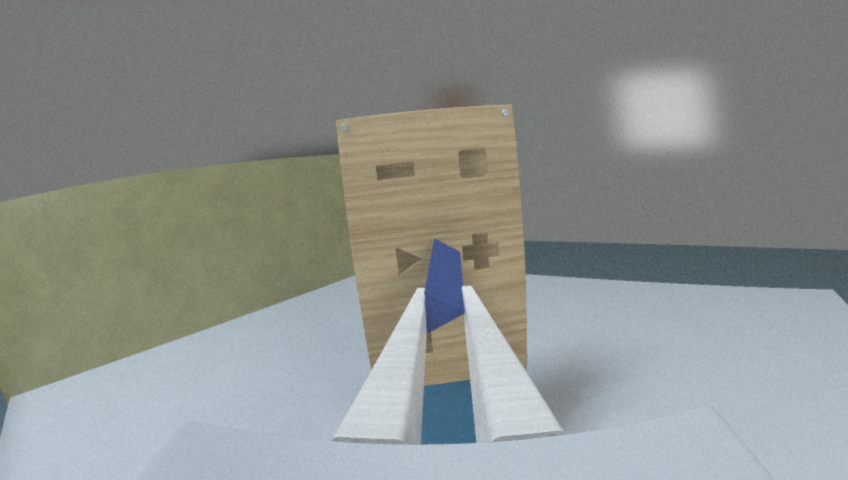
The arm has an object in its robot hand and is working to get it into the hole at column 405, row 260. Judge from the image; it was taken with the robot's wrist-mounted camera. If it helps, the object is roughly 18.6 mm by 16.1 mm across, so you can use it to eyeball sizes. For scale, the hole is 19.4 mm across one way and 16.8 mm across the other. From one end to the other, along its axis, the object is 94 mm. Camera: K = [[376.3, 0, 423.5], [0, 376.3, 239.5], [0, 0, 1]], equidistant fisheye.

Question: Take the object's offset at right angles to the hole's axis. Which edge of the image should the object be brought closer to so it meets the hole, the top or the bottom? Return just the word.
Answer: bottom
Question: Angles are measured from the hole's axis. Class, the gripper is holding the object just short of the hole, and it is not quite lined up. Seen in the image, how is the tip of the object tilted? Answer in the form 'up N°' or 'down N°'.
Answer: up 4°
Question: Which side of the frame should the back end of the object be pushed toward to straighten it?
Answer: Right
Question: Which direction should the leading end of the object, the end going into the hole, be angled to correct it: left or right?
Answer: left
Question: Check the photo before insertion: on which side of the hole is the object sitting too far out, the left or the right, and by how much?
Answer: The right, 23.9 mm
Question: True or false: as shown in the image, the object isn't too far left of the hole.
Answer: True
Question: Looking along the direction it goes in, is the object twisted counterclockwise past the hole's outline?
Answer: No.
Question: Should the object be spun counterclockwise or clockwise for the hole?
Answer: Counterclockwise
